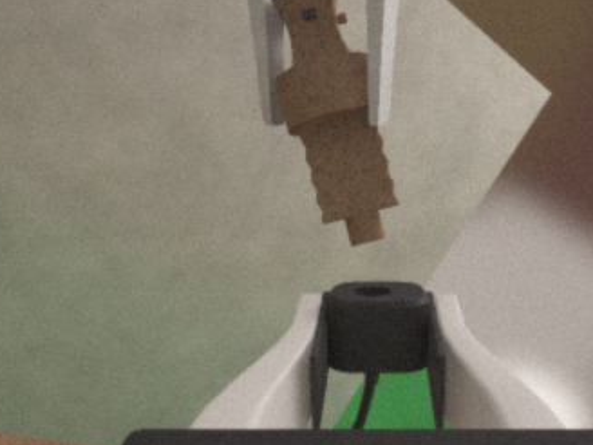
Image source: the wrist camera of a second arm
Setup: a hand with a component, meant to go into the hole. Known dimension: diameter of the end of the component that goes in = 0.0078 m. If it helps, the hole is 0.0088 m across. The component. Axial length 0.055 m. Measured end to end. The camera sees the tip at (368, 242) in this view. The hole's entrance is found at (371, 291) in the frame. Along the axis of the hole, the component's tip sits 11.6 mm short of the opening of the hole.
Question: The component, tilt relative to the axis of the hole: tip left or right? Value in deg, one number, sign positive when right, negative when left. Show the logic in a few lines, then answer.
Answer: Tip at (368, 242)
50 mm back along its center line: (310, 19)
If it were straight, that would be at (367, 0)
The difference has a component of 59.0 px left
At about 4.76 px/mm, that's 59.0 / 4.76 = 12.4 mm
Its rear end leans asin(12.4 / 50) = 14° that way, so its tip points right
Final answer: 14

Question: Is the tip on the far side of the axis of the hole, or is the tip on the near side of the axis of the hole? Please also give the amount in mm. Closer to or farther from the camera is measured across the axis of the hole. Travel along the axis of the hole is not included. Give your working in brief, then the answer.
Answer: Tip at (368, 242), hole at (371, 291)
Gap along the axis ≈ 11.6 mm
Pushed straight in, it lands at (368, 293)
Its miss has a component of 2.3 px to the near side
Scale that way ≈ 1.17 px/mm
Offset = 2.3 / 1.17 = 2.0 mm
Final answer: near side, 2.0 mm

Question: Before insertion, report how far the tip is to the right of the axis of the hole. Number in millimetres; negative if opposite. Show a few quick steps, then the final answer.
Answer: Tip at (368, 242), hole at (371, 291)
Gap along the axis ≈ 11.6 mm
Pushed straight in, it lands at (368, 293)
Its miss has a component of 3.1 px left
Scale that way ≈ 4.45 px/mm
Offset = 3.1 / 4.45 = 0.7 mm
Final answer: -0.7

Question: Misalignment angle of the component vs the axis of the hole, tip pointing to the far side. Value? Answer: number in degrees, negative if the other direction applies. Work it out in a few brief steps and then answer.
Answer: If it were straight, the component would be seen about 79° from end-on
It's seen about 90° from end-on
Its rear end leans 90 - 79 = 11° to the far side, so its tip points to the near side
Final answer: -11

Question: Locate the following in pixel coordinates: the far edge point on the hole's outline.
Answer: (371, 286)

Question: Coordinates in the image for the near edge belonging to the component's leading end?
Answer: (367, 242)

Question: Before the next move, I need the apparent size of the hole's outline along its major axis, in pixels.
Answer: 39 px

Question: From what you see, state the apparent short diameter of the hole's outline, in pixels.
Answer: 10 px

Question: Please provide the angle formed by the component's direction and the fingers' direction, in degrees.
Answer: 18°

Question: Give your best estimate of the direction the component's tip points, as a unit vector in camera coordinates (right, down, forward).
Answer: [0.25, 0.97, 0.03]

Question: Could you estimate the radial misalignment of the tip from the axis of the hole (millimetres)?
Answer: 2.1 mm
